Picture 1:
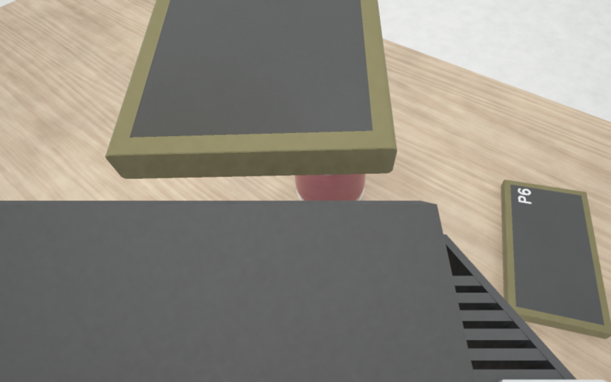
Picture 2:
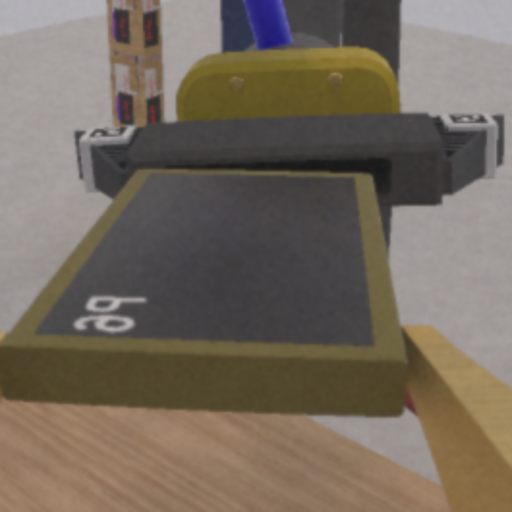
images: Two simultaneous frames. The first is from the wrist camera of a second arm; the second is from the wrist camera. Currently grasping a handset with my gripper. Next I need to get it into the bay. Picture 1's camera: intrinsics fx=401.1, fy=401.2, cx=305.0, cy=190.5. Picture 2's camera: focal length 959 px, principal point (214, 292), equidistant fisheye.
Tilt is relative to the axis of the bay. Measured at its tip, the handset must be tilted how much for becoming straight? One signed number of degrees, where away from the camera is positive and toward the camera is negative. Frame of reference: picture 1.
-3°
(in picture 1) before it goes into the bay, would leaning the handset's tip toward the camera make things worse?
no
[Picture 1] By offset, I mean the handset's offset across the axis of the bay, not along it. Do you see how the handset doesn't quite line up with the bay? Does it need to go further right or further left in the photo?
It needs to go further left.
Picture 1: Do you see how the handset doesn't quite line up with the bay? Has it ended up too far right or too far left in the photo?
It's ended up too far right.
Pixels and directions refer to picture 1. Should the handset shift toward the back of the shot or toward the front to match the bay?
Toward the back
